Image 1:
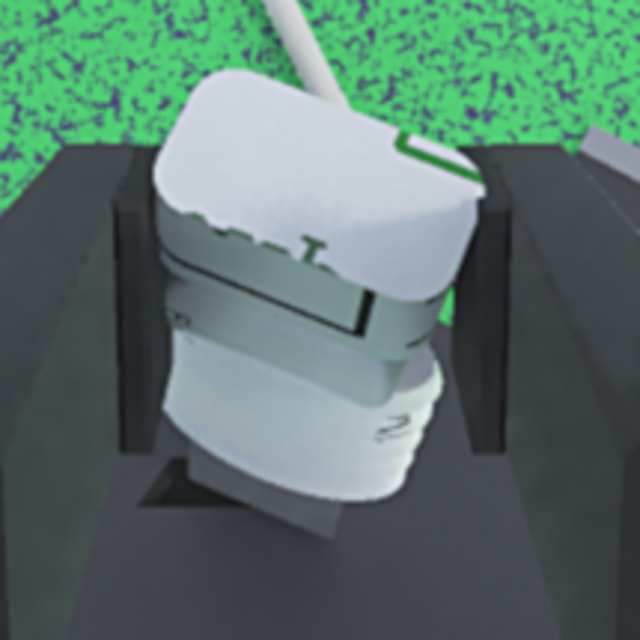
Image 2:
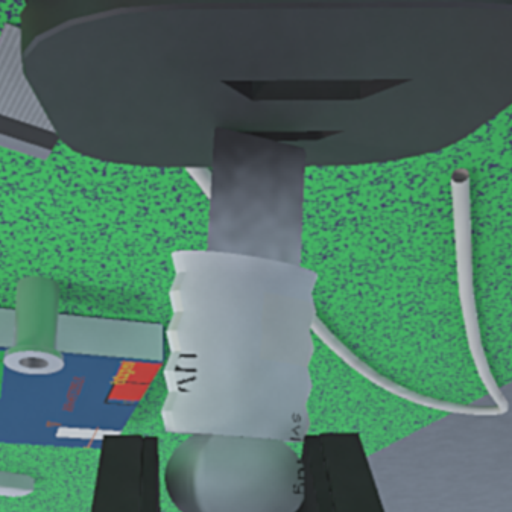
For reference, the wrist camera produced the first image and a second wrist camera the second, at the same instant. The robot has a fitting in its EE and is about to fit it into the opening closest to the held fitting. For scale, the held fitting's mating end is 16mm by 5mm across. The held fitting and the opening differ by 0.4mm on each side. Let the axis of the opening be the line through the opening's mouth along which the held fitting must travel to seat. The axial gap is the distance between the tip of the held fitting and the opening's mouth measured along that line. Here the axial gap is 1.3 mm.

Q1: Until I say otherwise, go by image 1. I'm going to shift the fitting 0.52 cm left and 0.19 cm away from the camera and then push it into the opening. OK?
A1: Not yet. Tilt the fitting's back end 3° left and 9° away from the camera, pivoting on its leading end. Roll it 22° counterclockwise, as seen from its back end. Then make that move, and slide it straight in.
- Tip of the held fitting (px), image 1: [269, 488]
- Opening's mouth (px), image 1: [219, 482]
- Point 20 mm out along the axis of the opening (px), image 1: [209, 390]
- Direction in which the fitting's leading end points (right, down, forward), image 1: [-0.07, 0.51, 0.86]
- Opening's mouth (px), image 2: [286, 136]
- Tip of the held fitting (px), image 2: [253, 142]
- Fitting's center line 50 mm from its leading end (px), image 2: [235, 461]
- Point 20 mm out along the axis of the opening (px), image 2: [286, 263]
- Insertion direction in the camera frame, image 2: [-0.01, -1.00, -0.06]
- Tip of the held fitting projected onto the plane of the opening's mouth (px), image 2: [253, 134]
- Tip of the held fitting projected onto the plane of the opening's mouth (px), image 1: [269, 494]
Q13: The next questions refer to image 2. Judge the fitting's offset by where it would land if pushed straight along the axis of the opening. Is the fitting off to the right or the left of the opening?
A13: It's off to the left.
